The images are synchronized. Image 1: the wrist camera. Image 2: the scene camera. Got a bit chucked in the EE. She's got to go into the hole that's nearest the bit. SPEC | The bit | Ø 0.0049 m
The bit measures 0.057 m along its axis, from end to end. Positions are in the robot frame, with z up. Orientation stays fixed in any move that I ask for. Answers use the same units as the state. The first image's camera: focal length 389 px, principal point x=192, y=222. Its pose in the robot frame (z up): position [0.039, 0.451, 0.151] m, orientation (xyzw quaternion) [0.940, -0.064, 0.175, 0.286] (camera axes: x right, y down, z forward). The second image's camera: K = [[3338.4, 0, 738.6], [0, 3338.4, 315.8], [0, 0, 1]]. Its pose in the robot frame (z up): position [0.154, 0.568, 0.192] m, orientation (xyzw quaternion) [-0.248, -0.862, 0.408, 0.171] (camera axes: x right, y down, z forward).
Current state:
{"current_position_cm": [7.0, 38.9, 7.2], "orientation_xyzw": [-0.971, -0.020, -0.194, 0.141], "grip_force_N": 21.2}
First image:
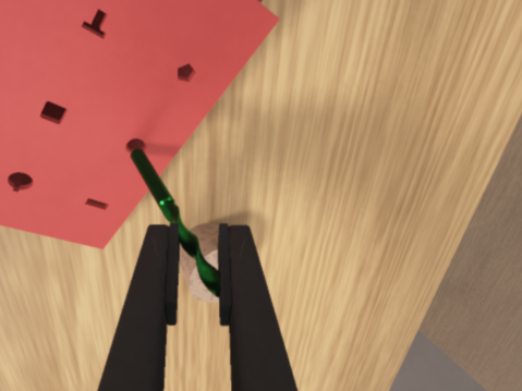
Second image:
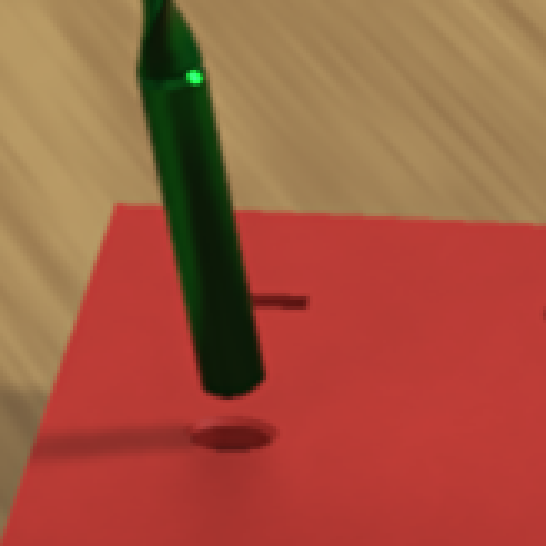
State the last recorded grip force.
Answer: 21.2 N
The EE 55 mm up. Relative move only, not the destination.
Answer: [0.0, 0.0, 5.5]
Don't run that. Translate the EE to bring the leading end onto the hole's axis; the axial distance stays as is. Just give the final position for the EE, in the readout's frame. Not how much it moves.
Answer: [7.0, 38.9, 7.2]
